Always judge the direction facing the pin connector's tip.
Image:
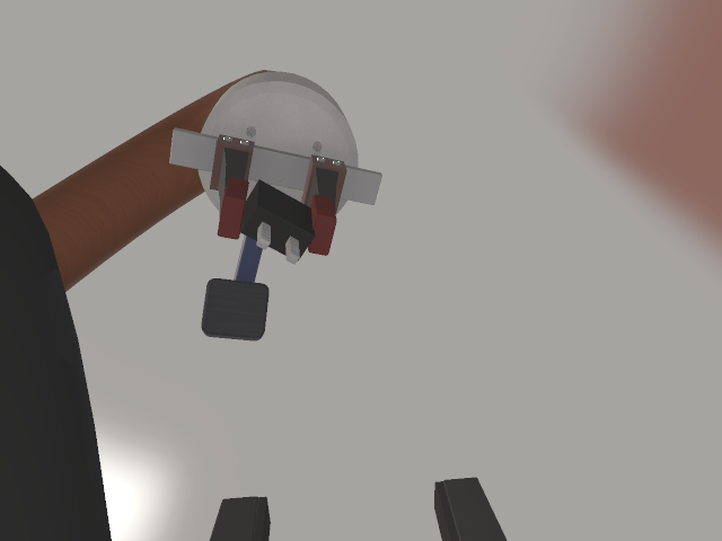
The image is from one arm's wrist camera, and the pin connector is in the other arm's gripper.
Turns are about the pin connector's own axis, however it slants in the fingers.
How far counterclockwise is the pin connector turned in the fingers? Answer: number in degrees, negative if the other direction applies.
-19.3
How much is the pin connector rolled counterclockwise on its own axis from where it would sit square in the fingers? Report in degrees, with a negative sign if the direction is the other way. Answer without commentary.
-19.3
